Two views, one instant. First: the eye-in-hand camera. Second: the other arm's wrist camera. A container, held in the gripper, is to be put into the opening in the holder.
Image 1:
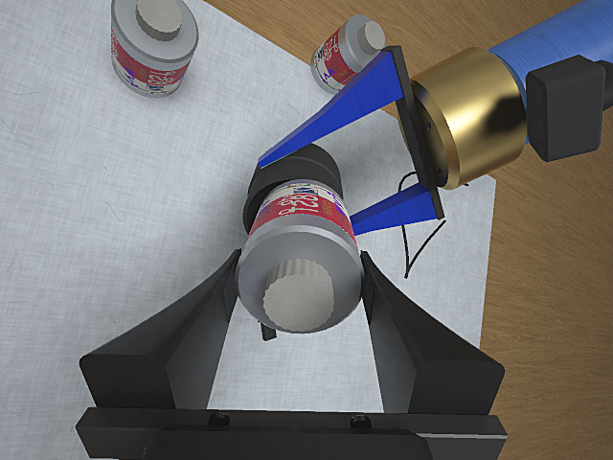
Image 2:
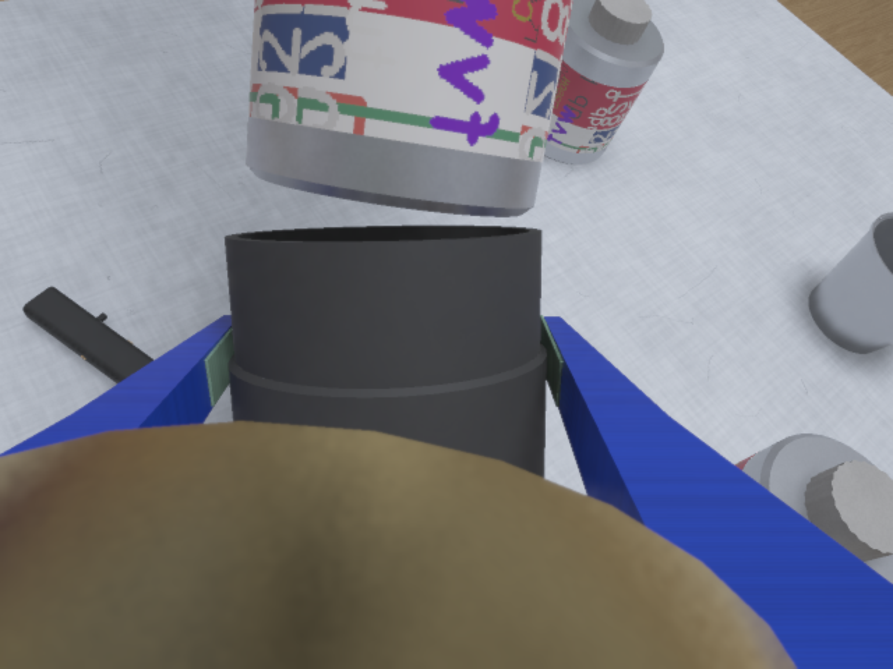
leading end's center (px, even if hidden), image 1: (303, 222)
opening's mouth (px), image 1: (293, 222)
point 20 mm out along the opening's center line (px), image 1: (291, 239)
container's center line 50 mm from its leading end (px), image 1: (301, 262)
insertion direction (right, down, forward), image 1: [0.02, -0.59, 0.81]
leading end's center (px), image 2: (392, 192)
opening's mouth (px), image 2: (386, 231)
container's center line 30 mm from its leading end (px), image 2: (411, 37)
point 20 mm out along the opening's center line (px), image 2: (383, 139)
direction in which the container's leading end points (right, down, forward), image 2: [-0.15, 0.95, 0.28]
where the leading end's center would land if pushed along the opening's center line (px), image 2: (394, 233)
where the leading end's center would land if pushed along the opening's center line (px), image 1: (303, 215)
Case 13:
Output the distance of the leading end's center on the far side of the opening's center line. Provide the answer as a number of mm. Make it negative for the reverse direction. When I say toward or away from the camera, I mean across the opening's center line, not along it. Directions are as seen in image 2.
-9.1
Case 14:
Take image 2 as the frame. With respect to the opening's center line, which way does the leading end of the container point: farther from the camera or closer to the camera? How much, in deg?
farther, 5.5 deg
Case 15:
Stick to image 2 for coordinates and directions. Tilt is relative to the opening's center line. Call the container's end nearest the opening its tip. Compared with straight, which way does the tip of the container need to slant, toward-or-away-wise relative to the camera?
Toward the camera
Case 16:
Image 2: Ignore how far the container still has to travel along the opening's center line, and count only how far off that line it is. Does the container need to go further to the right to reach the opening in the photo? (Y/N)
N
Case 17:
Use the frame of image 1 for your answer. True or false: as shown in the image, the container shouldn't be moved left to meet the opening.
False
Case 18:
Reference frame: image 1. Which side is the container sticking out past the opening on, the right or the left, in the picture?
right
